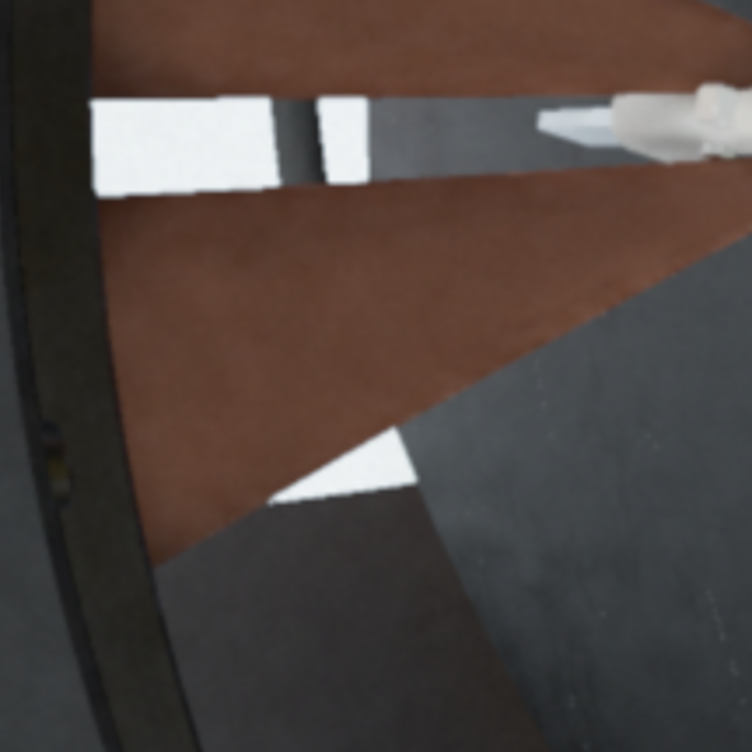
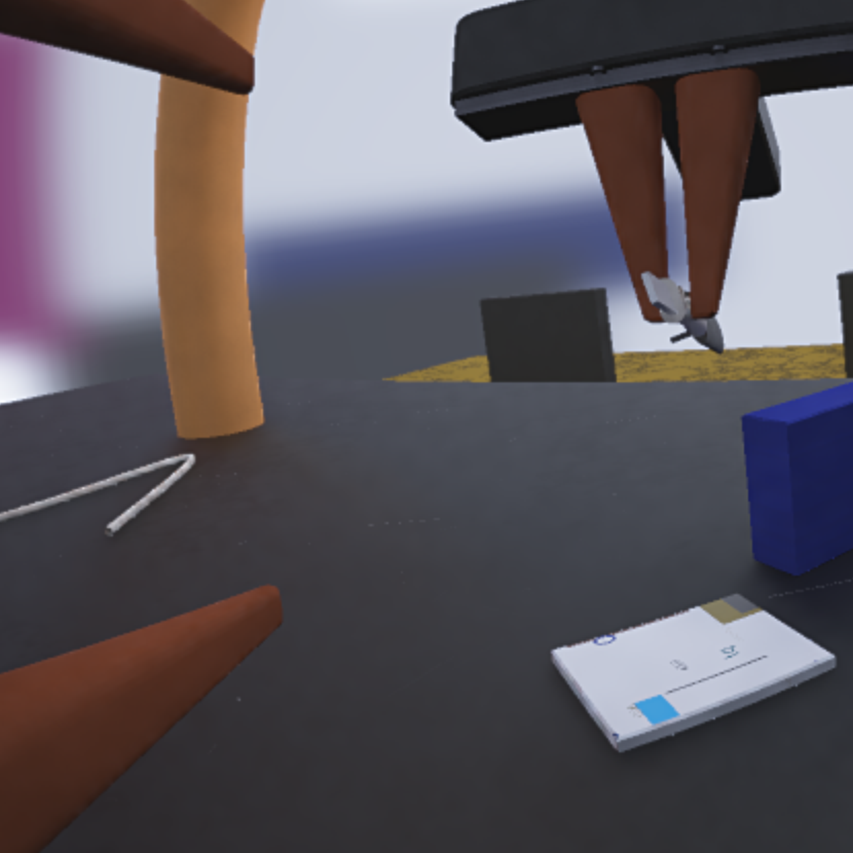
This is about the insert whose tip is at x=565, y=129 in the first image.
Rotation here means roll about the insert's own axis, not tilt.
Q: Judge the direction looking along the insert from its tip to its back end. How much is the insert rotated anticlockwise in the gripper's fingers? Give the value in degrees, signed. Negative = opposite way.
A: 17

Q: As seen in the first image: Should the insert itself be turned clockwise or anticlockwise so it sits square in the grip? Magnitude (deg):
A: Anticlockwise, 17°

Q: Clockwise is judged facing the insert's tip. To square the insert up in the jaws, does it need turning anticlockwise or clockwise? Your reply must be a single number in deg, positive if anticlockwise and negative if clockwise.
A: -17

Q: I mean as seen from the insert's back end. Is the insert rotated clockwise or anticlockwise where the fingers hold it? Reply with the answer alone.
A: Clockwise
